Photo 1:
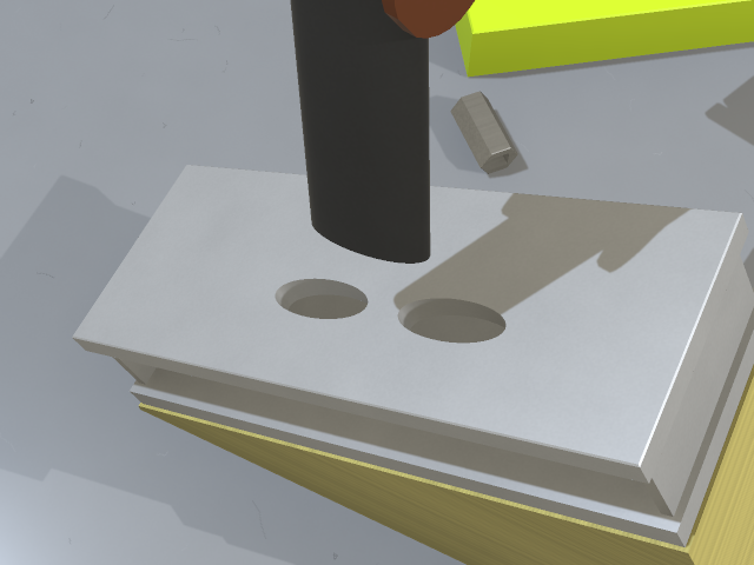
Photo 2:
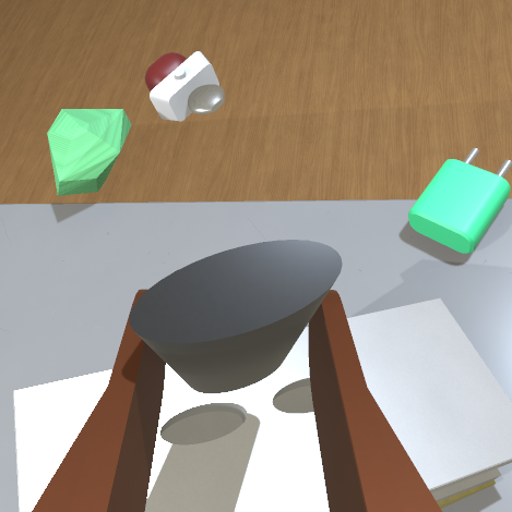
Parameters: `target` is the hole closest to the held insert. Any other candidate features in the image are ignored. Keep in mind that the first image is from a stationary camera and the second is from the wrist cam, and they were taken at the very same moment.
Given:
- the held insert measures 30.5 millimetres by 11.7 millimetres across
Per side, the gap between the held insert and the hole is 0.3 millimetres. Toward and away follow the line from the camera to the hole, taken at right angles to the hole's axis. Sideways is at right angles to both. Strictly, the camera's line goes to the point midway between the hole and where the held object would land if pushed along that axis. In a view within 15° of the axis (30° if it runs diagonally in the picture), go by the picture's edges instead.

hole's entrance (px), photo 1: [450, 320]
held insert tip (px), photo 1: [369, 237]
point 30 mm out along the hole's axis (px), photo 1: [399, 244]
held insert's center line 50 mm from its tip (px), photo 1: [359, 45]
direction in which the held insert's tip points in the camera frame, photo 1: [0.04, 0.73, 0.68]
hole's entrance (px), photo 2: [204, 422]
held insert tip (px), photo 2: [237, 368]
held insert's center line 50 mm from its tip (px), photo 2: [237, 343]
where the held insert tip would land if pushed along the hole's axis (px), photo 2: [219, 414]
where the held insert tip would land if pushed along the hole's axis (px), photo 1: [428, 321]

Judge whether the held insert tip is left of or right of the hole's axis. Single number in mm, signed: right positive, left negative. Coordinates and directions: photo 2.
3.6

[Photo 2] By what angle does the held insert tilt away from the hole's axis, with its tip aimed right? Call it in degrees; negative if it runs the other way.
2.8

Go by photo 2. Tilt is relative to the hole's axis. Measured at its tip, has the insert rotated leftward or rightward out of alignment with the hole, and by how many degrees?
Rightward, 2.8°

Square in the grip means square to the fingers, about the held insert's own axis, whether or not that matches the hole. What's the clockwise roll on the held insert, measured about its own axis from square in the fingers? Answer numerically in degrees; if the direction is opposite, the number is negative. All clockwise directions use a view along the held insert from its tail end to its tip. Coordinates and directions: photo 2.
-17.7

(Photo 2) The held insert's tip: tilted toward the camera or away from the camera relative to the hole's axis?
away

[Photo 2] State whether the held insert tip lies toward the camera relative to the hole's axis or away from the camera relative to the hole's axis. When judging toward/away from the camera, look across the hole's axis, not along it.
away

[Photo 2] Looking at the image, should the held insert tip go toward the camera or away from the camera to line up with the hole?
toward

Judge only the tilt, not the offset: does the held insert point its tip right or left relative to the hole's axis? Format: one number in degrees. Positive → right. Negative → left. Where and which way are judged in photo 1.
-23.7

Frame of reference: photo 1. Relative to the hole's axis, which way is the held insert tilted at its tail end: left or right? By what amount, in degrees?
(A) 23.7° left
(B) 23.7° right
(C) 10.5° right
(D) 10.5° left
B
